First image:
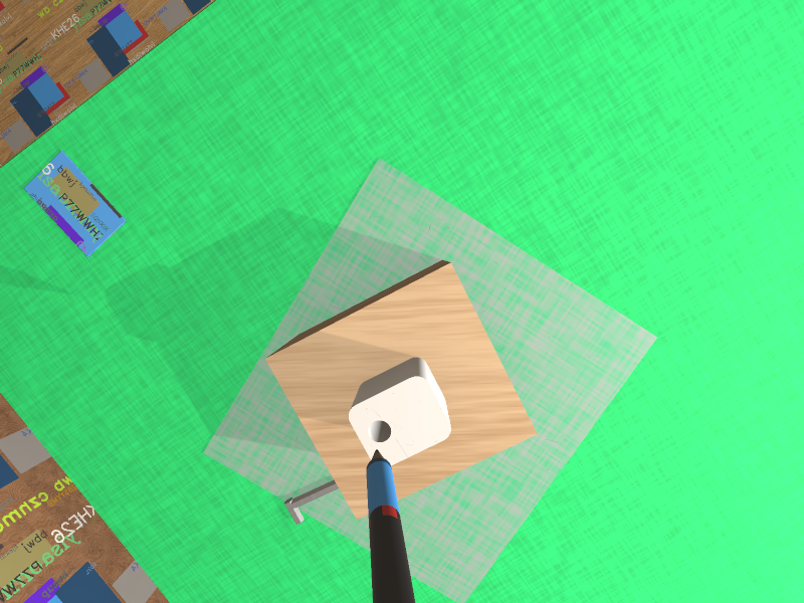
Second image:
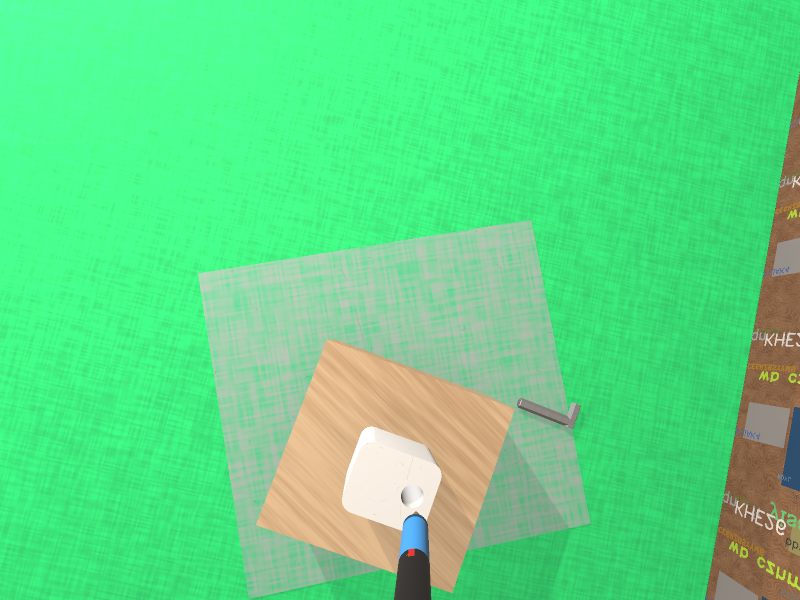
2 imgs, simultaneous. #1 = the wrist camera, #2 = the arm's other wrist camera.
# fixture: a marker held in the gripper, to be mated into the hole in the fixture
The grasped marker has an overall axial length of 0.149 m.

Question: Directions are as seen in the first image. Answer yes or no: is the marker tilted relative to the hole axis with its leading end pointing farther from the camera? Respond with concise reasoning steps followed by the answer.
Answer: Leading end at [376, 450]
50 mm back along its center line: [382, 501]
If it were straight, that would be at [366, 505]
The difference has a component of 6.7 px closer to the camera
At about 2.36 px/mm, that's 6.7 / 2.36 = 2.8 mm
Its tail end leans asin(2.8 / 50) = 3° that way, so its leading end points farther from the camera
So: Yes

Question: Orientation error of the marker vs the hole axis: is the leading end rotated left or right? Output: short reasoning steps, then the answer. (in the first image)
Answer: Leading end at [376, 450]
50 mm back along its center line: [382, 501]
If it were straight, that would be at [366, 505]
The difference has a component of 15.0 px right
At about 2.53 px/mm, that's 15.0 / 2.53 = 5.9 mm
Its tail end leans asin(5.9 / 50) = 7° that way, so its leading end points left
So: Left

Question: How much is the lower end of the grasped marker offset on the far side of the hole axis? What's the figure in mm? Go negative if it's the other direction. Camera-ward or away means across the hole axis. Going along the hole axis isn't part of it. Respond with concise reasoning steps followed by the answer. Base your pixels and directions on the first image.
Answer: The first image: leading end at [376, 450], hole at [379, 431]
The second image: leading end at [416, 512], hole at [412, 496]
Let g be the gap along the axis, d the offset away from the first image's camera, and s the offset to the right in the first image
s ≈ 0.4 mm
In the first image it looks 9.3 mm out along the axis: 0.39 g + 0.92 d = 9.3
In the second image it looks 7.9 mm out along the axis: 0.33 g - 0.27 d - 0.91 s = 7.9
Solving: g = 24.7 mm, d = -0.4 mm
So: -0.4

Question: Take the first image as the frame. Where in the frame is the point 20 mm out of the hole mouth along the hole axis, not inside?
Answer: [376, 446]

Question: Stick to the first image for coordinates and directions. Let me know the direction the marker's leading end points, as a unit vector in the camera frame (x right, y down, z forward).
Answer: [-0.11, -0.10, 0.99]

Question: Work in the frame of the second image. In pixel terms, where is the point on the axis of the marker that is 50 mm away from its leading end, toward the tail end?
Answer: [414, 550]

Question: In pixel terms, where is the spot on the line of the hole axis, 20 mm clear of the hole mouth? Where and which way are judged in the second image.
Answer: [415, 509]

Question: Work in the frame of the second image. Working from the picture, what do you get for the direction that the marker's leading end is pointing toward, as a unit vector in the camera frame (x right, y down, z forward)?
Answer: [0.04, 0.14, 0.99]

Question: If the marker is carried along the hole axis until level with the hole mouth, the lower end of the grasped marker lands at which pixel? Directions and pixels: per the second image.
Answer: [411, 495]

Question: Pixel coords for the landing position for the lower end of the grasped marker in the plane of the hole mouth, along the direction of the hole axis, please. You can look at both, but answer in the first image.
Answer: [380, 431]

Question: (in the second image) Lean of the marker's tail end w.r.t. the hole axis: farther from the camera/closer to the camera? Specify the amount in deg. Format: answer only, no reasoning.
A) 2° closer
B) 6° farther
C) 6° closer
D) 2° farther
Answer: C
